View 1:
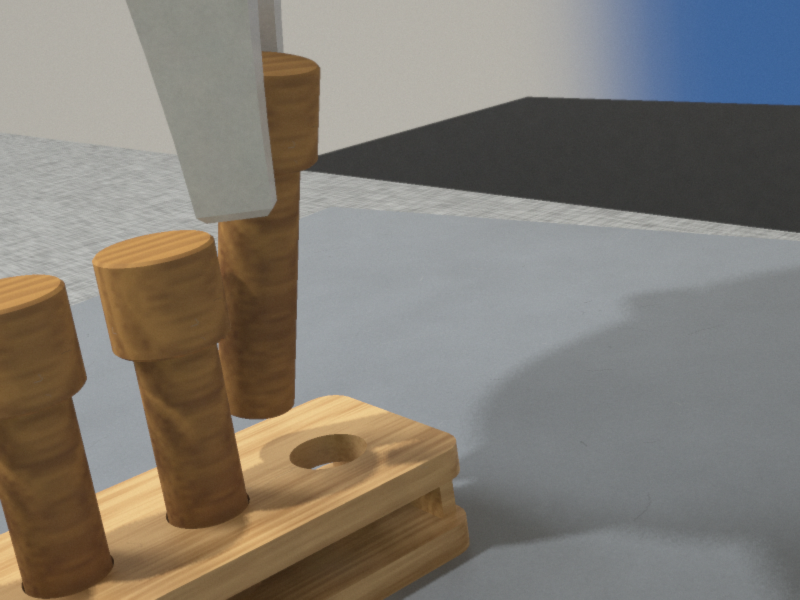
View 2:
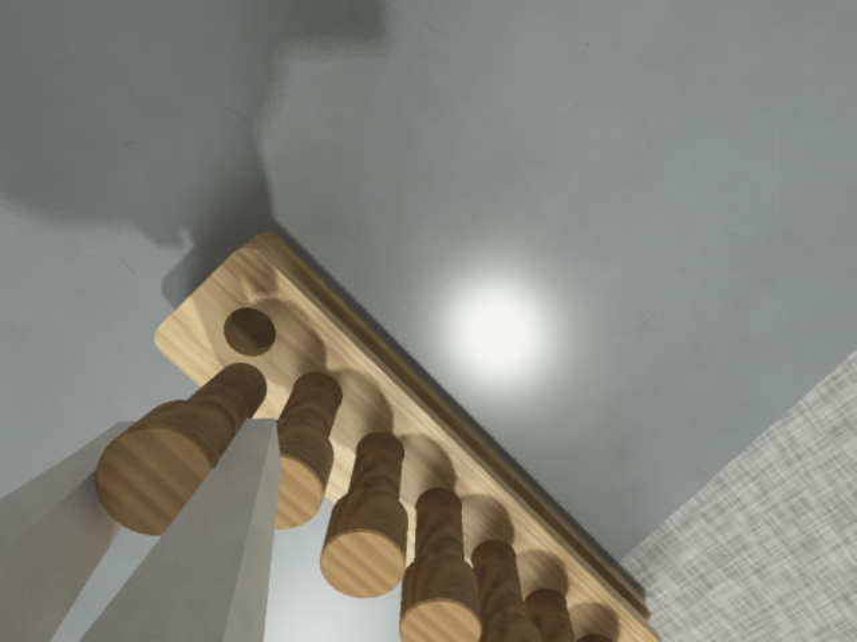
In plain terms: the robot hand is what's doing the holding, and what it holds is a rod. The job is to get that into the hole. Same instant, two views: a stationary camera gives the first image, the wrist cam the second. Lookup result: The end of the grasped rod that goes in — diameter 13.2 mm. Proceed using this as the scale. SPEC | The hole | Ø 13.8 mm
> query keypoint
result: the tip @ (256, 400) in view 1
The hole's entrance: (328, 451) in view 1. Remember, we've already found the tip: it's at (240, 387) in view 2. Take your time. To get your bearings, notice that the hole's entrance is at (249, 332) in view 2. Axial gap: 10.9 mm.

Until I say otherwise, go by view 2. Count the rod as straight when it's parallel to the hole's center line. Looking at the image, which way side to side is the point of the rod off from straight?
Left
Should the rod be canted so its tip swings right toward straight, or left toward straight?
Right
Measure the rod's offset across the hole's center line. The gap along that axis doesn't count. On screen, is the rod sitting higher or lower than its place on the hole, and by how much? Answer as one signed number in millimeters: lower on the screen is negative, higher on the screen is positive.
-11 mm
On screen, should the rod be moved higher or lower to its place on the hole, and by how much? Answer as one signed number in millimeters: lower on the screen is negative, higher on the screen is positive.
+11 mm
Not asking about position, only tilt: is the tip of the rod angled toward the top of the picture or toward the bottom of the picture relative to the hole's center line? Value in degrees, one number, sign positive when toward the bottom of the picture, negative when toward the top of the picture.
11.4
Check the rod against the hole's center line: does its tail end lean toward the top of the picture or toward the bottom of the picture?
Up
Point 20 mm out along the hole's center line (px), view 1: (310, 345)
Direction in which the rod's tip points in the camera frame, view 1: [-0.06, 0.92, 0.40]
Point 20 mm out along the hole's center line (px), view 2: (225, 362)
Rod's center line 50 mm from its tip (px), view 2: (175, 460)
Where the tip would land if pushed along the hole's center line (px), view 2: (253, 370)
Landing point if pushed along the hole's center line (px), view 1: (267, 456)
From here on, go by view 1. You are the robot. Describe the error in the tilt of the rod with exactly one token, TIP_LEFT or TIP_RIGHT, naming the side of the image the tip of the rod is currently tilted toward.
TIP_LEFT
